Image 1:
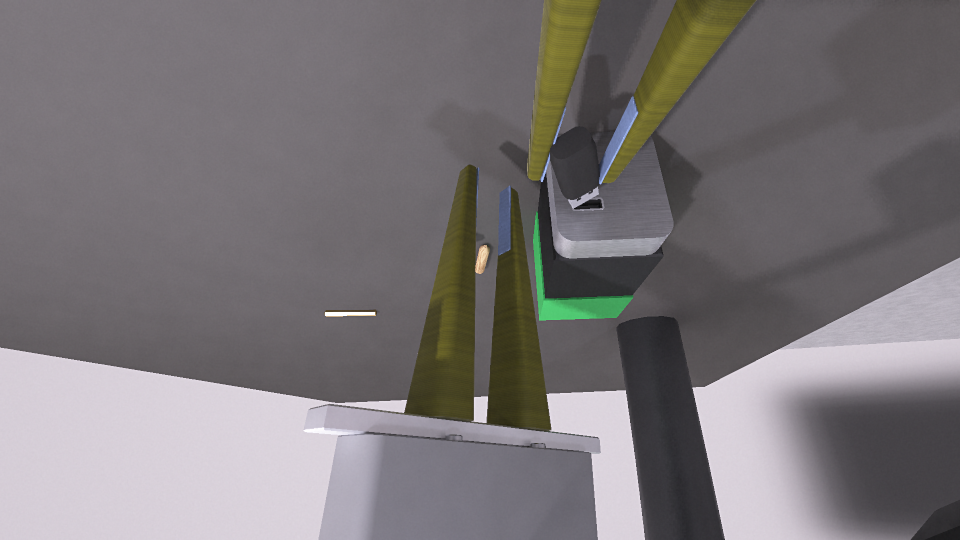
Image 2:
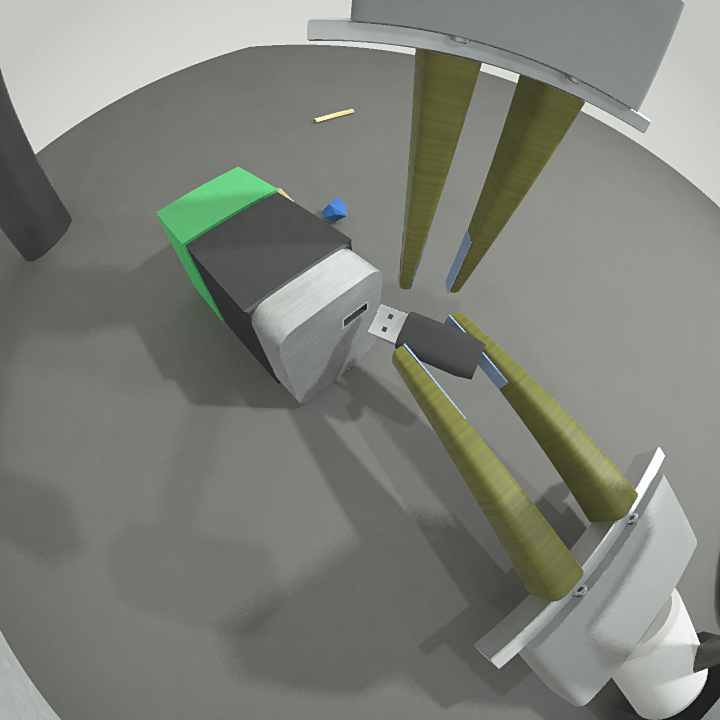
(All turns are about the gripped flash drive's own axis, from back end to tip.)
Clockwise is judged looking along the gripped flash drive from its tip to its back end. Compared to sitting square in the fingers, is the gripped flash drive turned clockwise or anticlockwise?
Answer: clockwise
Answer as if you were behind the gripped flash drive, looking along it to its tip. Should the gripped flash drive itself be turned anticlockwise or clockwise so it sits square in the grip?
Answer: clockwise
